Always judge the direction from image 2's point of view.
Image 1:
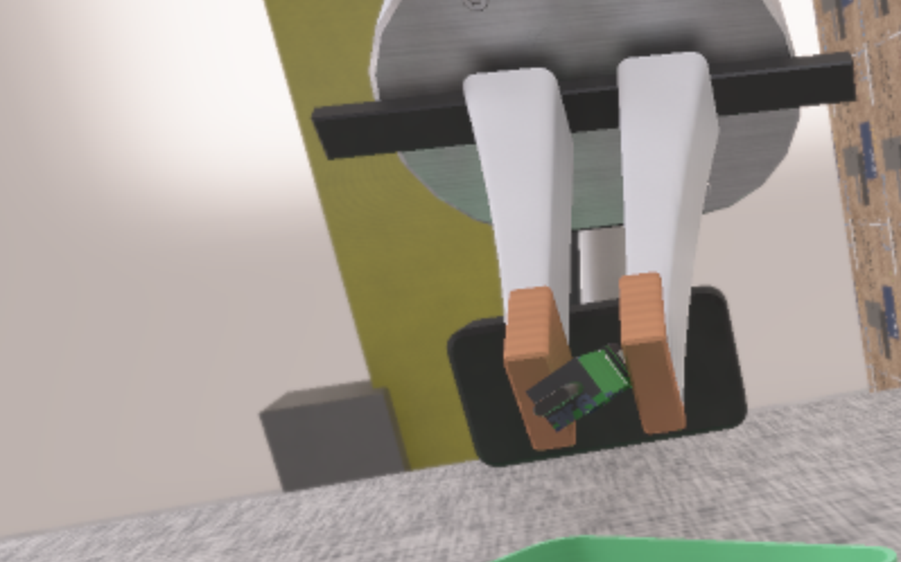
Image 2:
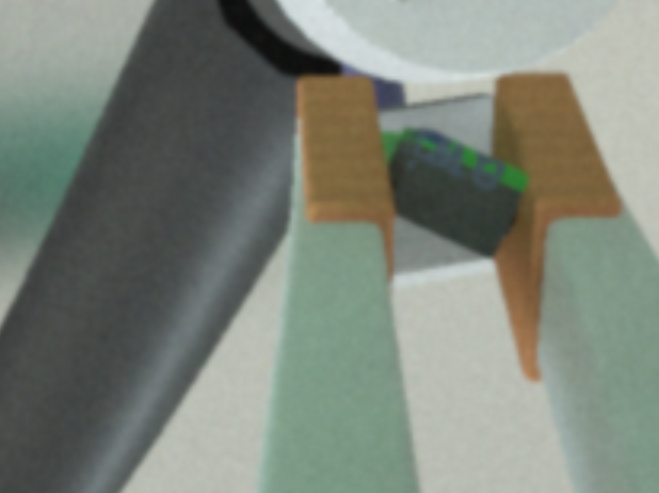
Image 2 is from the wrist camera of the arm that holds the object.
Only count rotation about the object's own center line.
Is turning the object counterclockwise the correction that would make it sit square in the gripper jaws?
Yes
